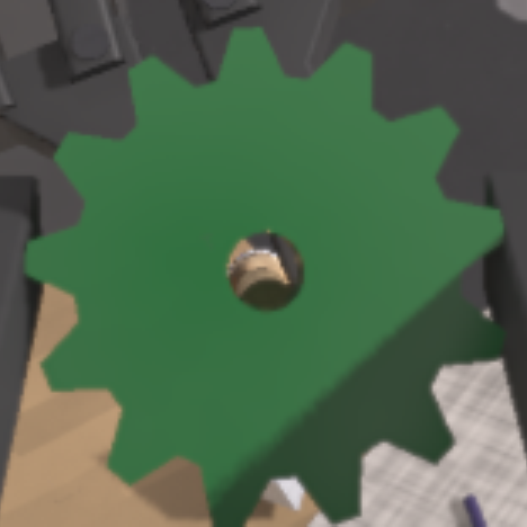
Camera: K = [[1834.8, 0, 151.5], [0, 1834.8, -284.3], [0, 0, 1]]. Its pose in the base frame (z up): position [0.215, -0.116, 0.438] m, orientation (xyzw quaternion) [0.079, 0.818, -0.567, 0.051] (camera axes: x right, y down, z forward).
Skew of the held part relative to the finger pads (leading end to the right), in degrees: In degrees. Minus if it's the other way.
-2
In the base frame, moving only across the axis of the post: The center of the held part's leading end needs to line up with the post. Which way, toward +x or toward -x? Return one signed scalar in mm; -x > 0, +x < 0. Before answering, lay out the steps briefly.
Move to the right ≈ 0.7 mm, along [-0.98, 0.11, -0.15]
Move toward the bottom of the picture ≈ 4.3 mm, along [0.18, 0.58, -0.79]
x: 0.7 × -0.98 + 4.3 × 0.18 = 0.1 mm
Answer: -0.1
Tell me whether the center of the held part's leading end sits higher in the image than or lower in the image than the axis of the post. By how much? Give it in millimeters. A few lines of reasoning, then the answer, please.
Leading end at (261, 268), post at (269, 313)
Gap along the axis ≈ 1.5 mm
Pushed straight on, it lands at (261, 268)
Its miss has a component of 45.5 px toward the top of the picture
Scale that way ≈ 10.68 px/mm
Offset = 45.5 / 10.68 = 4.3 mm
Answer: higher, 4.3 mm
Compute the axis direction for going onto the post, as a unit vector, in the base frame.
[0.00, -0.81, -0.59]
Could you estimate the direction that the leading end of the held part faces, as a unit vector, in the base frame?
[0.02, -0.81, -0.59]
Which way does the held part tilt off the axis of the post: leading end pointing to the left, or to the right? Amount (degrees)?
left, 1°
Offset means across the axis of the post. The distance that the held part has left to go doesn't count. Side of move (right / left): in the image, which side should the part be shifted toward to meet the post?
Right
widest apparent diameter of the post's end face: 71 px
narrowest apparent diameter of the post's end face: 67 px
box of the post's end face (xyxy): [235, 278, 303, 349]
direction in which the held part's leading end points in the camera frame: [0.03, 0.27, 0.96]
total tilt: 1°
